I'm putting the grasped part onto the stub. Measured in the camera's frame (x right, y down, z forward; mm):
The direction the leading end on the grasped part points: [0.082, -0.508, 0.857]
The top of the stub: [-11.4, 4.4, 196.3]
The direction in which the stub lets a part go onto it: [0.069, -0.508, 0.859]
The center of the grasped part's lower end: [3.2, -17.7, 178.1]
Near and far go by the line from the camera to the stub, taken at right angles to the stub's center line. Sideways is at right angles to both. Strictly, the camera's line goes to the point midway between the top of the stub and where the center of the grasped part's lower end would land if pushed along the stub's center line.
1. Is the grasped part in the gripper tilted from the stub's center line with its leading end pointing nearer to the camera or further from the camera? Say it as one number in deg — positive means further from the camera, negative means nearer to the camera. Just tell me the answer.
0
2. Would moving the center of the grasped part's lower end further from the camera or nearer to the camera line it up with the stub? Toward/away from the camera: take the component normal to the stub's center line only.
Further
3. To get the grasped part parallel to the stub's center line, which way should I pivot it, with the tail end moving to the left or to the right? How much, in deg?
1° right
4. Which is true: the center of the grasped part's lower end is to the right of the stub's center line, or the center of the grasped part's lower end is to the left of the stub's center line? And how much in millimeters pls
10 mm right
